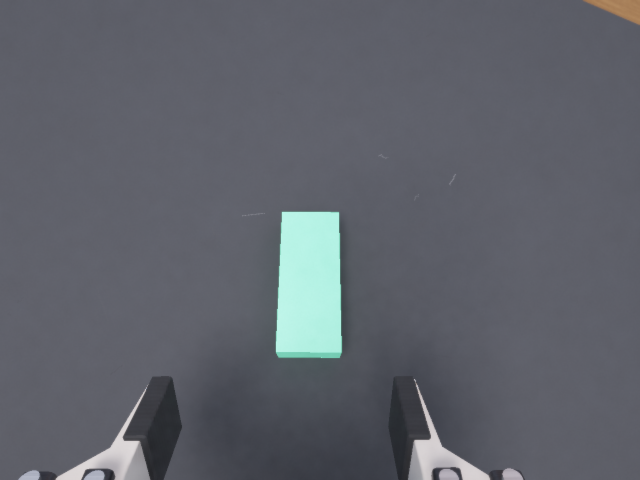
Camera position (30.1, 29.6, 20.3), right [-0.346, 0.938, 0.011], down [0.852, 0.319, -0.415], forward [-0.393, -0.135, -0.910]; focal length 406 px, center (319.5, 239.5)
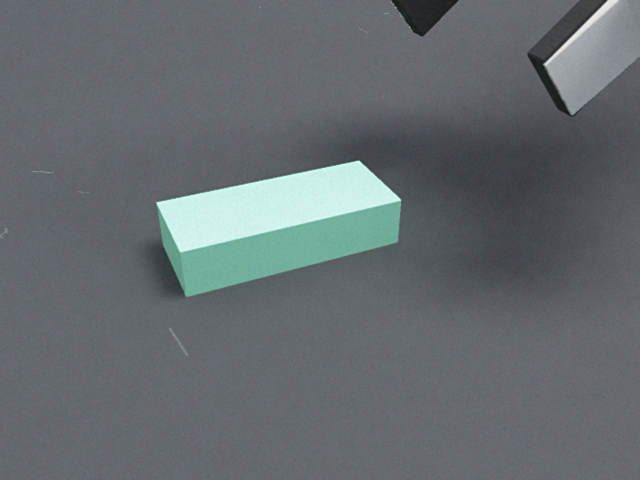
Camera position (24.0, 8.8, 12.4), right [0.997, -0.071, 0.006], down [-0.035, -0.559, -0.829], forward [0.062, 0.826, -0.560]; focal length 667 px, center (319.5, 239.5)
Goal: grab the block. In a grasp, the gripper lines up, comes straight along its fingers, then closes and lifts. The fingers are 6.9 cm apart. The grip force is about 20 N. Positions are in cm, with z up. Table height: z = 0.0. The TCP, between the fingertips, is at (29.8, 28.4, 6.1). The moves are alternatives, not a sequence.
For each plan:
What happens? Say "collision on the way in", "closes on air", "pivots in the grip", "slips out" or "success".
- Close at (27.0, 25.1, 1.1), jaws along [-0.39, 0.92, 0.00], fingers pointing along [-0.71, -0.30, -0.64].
collision on the way in
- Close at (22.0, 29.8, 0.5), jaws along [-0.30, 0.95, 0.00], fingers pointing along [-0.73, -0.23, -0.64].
collision on the way in
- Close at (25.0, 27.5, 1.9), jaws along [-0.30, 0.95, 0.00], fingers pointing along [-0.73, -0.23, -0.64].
success
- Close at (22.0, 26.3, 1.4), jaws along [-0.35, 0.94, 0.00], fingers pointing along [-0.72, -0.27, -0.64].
success
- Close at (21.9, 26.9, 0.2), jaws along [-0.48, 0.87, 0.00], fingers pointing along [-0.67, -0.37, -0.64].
collision on the way in
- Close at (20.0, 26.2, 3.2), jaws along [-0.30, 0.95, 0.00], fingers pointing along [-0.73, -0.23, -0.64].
closes on air
